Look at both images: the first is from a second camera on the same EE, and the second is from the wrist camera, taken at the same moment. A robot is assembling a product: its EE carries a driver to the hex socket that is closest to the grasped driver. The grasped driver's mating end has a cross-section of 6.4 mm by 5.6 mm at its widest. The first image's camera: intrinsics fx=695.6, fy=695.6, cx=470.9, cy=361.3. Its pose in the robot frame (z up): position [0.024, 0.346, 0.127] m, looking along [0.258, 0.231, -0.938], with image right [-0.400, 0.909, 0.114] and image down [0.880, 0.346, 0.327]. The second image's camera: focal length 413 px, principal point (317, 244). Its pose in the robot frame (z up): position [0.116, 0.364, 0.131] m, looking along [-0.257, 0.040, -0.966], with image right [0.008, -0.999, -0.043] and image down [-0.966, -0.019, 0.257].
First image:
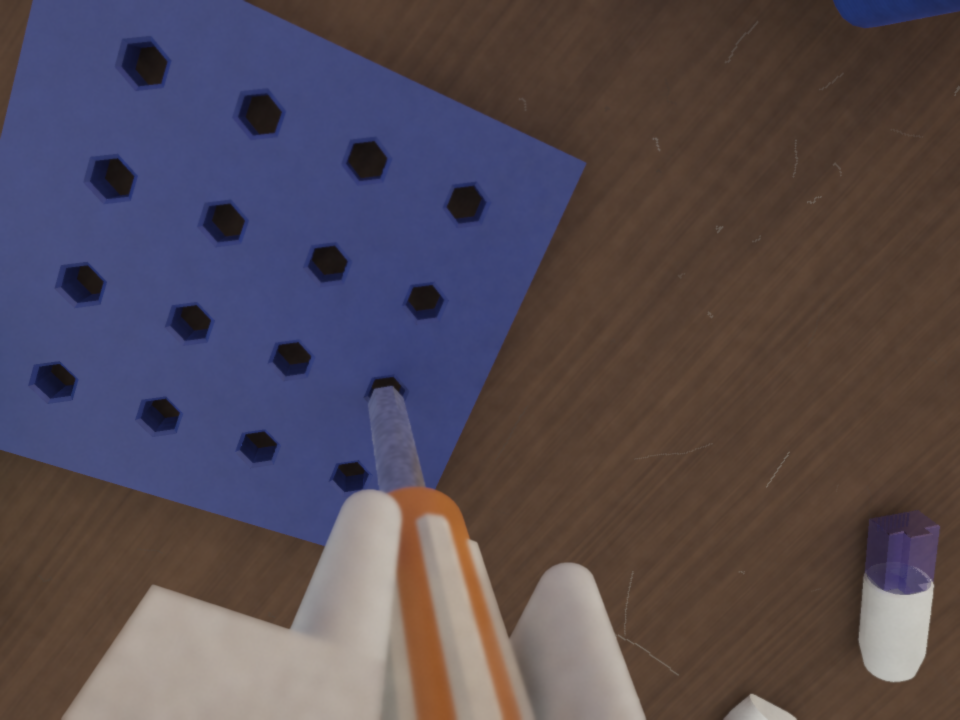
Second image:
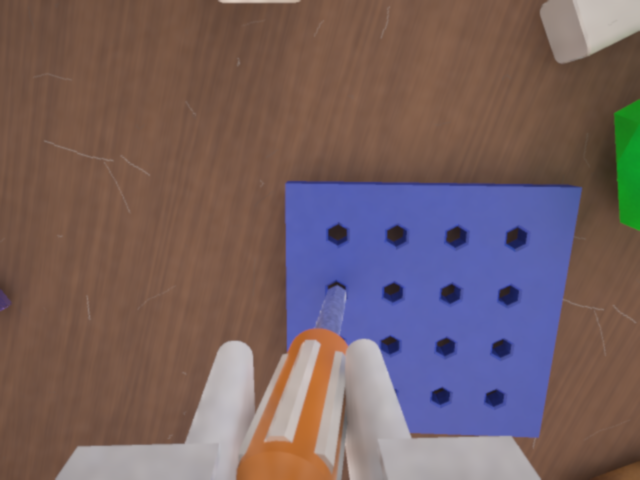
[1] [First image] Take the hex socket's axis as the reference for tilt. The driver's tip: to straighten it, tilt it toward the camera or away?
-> Away, by 3°.

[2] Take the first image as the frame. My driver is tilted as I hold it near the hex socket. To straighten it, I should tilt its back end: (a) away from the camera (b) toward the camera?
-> b

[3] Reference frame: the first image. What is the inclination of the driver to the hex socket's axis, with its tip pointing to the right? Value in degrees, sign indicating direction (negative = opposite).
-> -5

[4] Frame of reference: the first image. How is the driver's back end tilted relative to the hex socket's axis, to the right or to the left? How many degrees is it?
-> right, 5 deg
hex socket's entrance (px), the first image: (386, 394)
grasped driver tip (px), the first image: (385, 400)
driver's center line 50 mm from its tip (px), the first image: (421, 587)
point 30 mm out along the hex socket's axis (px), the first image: (386, 472)
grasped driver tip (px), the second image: (337, 294)
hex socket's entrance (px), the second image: (336, 292)
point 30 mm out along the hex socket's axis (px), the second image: (336, 336)
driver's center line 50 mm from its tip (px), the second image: (312, 383)
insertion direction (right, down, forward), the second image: [0.04, -0.26, 0.97]
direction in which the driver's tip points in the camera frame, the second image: [0.14, -0.23, 0.96]
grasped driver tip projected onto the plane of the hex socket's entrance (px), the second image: (337, 291)
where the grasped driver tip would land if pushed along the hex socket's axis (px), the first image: (385, 395)
